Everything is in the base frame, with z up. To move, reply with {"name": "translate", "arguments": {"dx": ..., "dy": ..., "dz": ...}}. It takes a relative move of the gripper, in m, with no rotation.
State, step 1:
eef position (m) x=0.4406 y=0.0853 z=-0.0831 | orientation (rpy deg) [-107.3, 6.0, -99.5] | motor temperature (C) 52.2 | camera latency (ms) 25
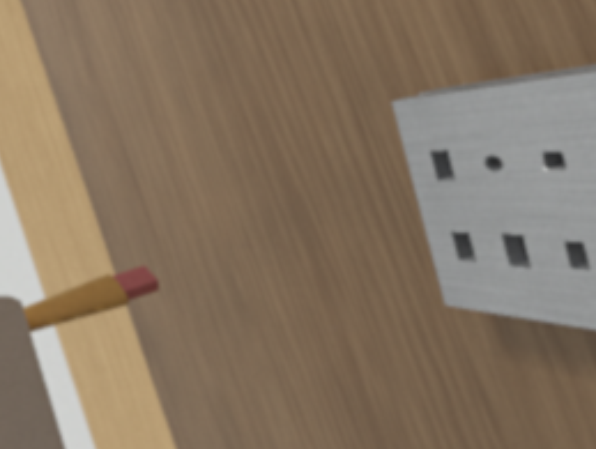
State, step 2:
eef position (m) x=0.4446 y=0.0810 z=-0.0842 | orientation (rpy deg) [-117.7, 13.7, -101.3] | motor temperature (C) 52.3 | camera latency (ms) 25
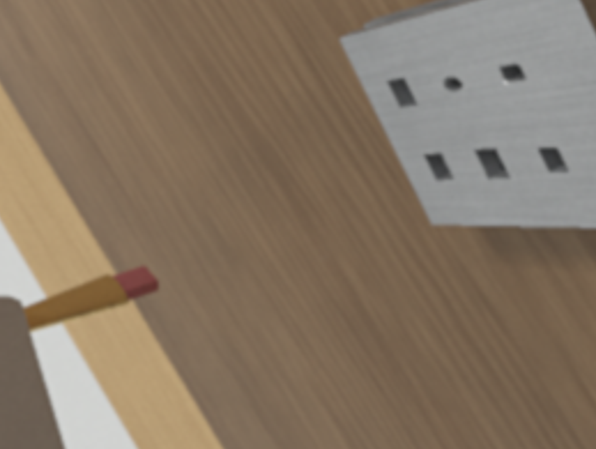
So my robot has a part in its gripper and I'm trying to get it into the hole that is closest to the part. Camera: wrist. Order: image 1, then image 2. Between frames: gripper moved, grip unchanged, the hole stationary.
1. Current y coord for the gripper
0.0810 m
